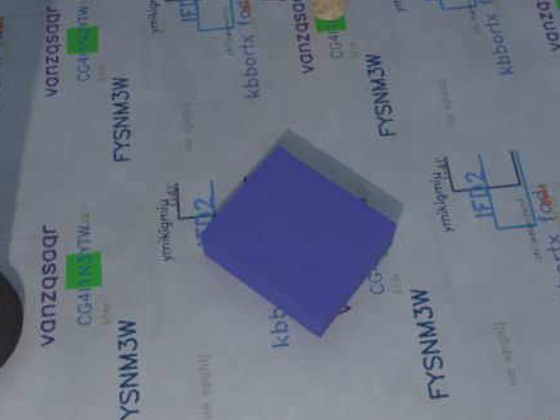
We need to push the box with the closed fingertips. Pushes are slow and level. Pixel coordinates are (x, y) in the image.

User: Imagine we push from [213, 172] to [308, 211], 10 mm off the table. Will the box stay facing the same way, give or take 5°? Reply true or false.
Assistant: false
